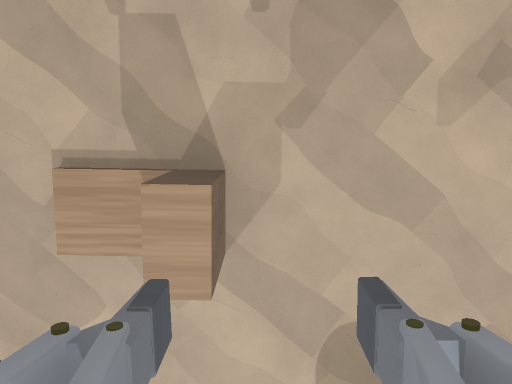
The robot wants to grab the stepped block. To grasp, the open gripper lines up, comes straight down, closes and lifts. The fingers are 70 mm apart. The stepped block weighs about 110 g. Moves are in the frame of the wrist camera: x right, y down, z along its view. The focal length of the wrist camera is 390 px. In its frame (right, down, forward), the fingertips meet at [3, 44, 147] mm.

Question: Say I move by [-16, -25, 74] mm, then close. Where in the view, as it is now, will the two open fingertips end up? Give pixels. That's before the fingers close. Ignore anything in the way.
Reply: [170, 225] and [294, 223]

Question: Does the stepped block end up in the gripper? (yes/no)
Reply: no
